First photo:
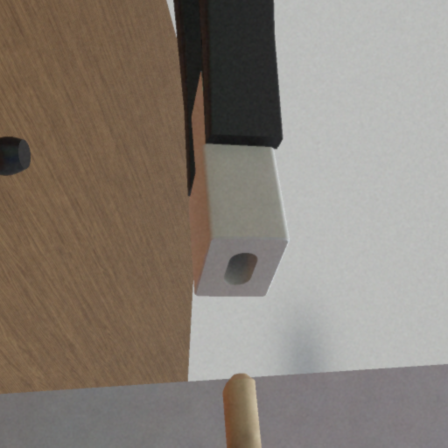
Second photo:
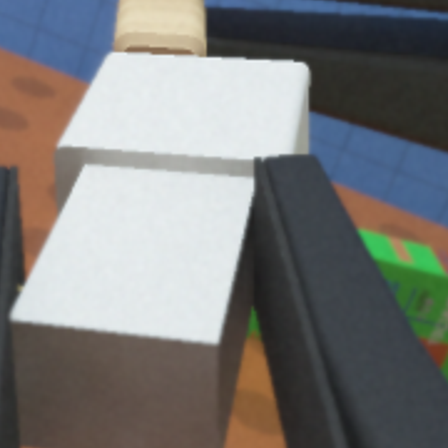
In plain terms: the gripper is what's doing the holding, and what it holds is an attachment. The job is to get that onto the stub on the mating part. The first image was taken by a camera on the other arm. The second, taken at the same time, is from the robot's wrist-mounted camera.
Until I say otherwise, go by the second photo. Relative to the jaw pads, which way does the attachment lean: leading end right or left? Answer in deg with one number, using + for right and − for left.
+14
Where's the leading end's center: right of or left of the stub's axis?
right
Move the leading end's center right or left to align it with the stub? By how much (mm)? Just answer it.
left, 4.9 mm
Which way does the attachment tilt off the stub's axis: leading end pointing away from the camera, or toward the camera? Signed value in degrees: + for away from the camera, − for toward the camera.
+1
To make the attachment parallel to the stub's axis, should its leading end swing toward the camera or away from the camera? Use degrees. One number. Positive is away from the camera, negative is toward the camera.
-1
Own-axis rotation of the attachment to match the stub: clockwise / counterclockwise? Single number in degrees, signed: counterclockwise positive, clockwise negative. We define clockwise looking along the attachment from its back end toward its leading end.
-5
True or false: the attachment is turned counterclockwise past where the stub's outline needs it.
True
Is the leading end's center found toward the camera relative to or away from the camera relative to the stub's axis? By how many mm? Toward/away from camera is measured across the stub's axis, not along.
toward, 1.2 mm
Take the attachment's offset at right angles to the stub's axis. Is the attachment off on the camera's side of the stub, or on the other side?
the camera's side
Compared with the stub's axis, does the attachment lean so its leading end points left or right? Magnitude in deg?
right, 9 degrees
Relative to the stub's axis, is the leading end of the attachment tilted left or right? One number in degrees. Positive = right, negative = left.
+9
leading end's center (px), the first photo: [240, 269]
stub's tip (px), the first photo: [237, 379]
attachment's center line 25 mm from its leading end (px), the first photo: [227, 160]
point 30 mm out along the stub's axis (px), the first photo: [223, 218]
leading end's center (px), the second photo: [206, 121]
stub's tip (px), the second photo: [159, 57]
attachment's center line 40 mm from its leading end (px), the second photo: [123, 368]
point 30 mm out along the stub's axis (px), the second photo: [153, 194]
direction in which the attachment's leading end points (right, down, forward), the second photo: [0.29, -0.35, 0.89]
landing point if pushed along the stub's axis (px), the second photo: [203, 47]
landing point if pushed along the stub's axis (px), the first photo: [250, 371]
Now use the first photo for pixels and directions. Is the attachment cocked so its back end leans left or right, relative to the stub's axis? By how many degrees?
left, 1 degree
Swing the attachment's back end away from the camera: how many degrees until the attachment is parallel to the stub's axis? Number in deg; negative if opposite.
-9
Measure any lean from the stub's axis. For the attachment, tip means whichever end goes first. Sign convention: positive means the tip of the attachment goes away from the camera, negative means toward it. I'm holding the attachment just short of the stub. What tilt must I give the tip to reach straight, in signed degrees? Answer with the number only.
9
